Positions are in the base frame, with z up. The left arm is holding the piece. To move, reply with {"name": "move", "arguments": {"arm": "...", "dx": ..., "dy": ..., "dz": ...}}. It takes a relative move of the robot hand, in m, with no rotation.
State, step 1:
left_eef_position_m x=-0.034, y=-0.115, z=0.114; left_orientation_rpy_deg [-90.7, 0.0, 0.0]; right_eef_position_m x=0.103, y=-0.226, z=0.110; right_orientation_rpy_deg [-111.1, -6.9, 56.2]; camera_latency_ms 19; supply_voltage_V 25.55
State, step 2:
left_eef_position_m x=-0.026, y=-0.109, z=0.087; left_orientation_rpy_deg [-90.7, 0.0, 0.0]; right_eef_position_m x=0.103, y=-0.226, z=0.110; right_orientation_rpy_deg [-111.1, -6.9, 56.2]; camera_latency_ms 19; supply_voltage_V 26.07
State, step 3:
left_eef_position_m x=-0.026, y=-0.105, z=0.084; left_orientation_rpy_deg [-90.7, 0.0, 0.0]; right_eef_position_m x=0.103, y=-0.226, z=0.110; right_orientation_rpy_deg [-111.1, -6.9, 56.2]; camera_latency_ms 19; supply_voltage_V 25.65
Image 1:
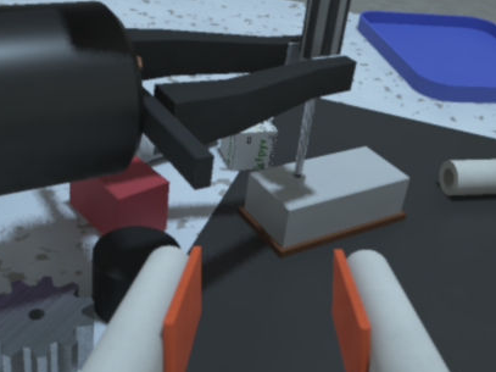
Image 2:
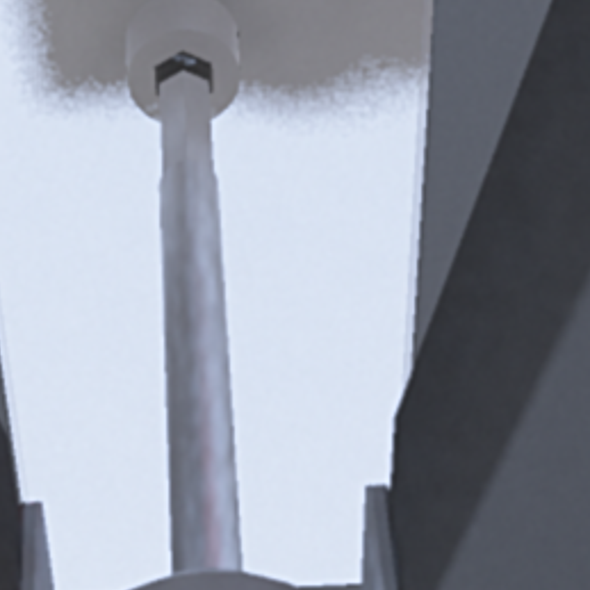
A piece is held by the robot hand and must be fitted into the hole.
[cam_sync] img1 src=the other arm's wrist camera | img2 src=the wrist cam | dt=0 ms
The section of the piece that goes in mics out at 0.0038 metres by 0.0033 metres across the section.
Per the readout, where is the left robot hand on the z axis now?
0.084 m
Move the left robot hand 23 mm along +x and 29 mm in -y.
{"name": "move", "arguments": {"arm": "left", "dx": 0.023, "dy": -0.029, "dz": 0.000}}
